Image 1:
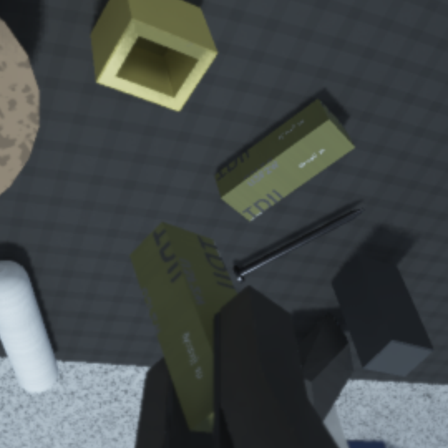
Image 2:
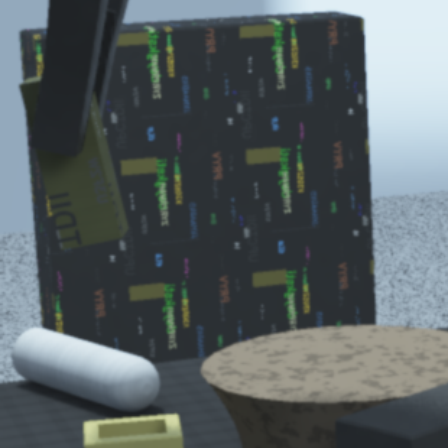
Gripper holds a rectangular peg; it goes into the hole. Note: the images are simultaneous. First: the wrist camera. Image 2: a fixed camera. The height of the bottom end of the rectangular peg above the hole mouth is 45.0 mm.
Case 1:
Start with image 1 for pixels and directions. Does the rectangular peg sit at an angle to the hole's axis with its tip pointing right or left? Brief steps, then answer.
Tip at [172, 247]
20 mm back along its center line: [201, 322]
If it were straight, that would be at [187, 319]
The difference has a component of 12.8 px right
At about 5.07 px/mm, that's 12.8 / 5.07 = 2.5 mm
Its back end leans asin(2.5 / 20) = 7° that way, so its tip points left
=> Left
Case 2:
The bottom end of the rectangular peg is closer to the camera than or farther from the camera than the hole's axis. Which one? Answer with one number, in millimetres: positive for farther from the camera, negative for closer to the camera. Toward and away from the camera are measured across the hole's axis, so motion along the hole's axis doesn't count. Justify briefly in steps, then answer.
Image 1: tip at [172, 247], hole at [157, 67]
Image 2: tip at [95, 239], hole at [132, 428]
Let g be the gap along the axis, d the offset away from image 1's camera, and s the offset to the right in image 1
s ≈ -5.5 mm
In image 1 it looks 37.6 mm out along the axis: 0.53 g + 0.84 d + 0.02 s = 37.6
In image 2 it looks 47.7 mm out along the axis: 0.96 g + 0.22 d - 0.18 s = 47.7
Solving: g = 44.9 mm, d = 16.6 mm
=> +16.6
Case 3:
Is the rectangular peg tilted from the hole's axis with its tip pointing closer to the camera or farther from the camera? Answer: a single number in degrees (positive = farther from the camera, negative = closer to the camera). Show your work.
Tip at [172, 247]
20 mm back along its center line: [201, 322]
If it were straight, that would be at [187, 319]
The difference has a component of 7.4 px farther from the camera
At about 3.11 px/mm, that's 7.4 / 3.11 = 2.4 mm
Its back end leans asin(2.4 / 20) = 7° that way, so its tip points closer to the camera
=> -7
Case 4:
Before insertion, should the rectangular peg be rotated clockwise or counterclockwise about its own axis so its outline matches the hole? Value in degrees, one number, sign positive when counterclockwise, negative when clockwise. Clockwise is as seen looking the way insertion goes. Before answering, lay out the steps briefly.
Across its tip, its midline runs from [156, 263] to [188, 230]
Matched to the hole, that would run from [160, 263] to [184, 229]
So it's rolled about 11° clockwise
=> +11
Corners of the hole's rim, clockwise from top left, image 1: [138, 35], [199, 59], [174, 98], [114, 76]
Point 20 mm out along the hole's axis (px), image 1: [168, 113]
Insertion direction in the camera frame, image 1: [-0.19, -0.79, 0.58]
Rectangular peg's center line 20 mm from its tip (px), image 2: [75, 162]
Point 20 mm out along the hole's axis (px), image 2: [127, 350]
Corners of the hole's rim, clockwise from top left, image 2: [97, 424], [165, 418], [167, 432], [98, 438]
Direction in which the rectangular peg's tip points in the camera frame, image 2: [0.20, 0.95, 0.22]
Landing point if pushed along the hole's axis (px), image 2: [107, 412]
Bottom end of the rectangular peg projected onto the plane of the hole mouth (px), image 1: [146, 124]
